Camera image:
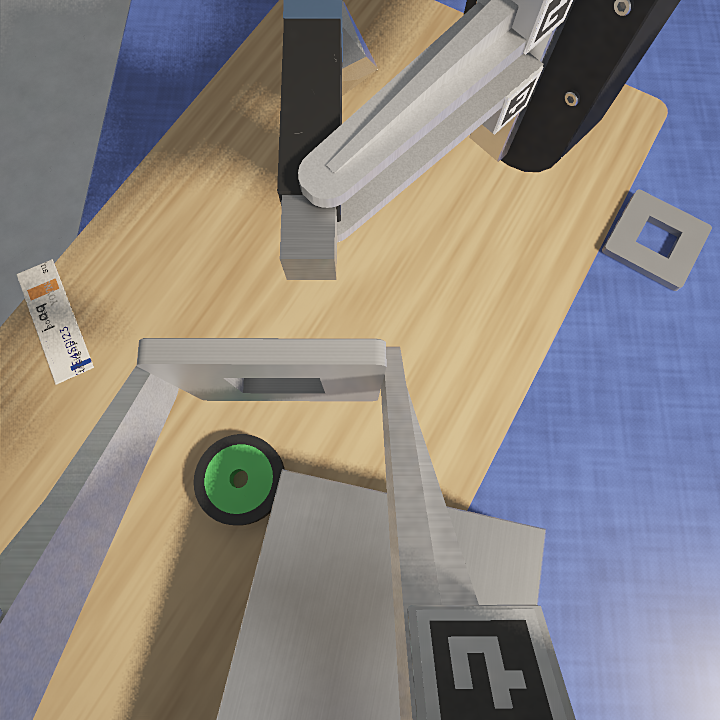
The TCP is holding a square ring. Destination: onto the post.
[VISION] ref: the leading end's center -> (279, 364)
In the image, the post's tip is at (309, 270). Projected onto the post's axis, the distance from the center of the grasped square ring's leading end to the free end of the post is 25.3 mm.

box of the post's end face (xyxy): [279, 259, 336, 279]
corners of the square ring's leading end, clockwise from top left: (134, 337), (386, 338), (377, 382), (205, 382)
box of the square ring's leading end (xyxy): [134, 337, 386, 382]
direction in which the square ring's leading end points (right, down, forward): [0.00, -0.98, 0.22]
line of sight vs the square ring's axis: 77.9 degrees
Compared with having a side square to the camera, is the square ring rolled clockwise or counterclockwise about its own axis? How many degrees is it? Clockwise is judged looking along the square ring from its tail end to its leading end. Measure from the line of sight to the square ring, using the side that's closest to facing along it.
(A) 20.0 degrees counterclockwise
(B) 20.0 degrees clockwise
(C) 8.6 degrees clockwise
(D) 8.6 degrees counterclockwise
D
